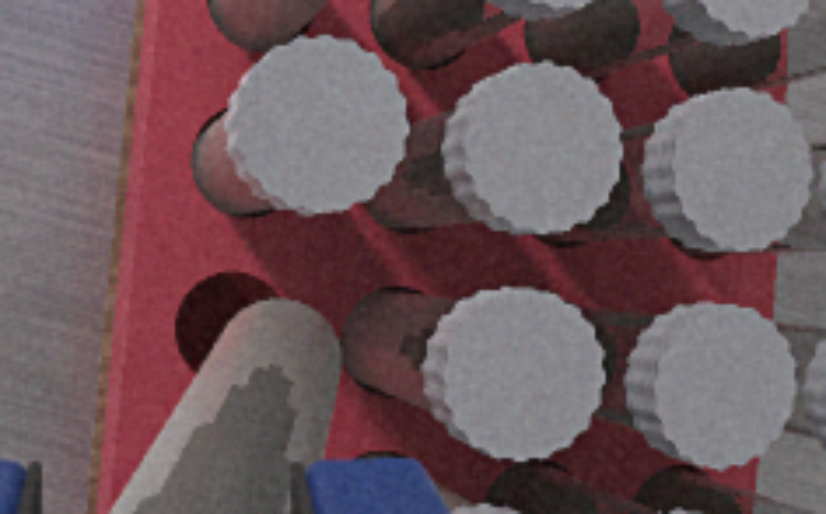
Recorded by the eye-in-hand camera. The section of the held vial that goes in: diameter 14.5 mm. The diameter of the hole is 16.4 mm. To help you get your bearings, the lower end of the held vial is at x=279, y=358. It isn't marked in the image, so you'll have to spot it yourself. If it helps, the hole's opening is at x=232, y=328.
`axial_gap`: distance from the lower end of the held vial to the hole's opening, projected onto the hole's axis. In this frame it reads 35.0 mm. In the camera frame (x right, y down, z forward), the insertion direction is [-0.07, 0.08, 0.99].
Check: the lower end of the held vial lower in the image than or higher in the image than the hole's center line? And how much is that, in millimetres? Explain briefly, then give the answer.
Tip at x=279, y=358, hole at x=232, y=328
Gap along the axis ≈ 35.0 mm
Pushed straight in, it lands at x=241, y=339
Its miss has a component of 10.8 px toward the bottom of the picture
Scale that way ≈ 7.04 px/mm
Offset = 10.8 / 7.04 = 1.5 mm
Final answer: 1.5 mm lower
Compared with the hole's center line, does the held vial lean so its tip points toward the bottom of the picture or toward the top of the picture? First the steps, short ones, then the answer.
Tip at x=279, y=358
50 mm back along its center line: x=224, y=499
If it were straight, that would be at x=377, y=405
The difference has a component of 93.6 px toward the bottom of the picture
At about 12.27 px/mm, that's 93.6 / 12.27 = 7.6 mm
Its tail end leans asin(7.6 / 50) = 9° that way, so its tip points toward the top of the picture
Final answer: Up
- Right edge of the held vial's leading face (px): x=335, y=360
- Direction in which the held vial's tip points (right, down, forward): [0.17, -0.07, 0.98]
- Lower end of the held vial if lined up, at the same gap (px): x=268, y=345
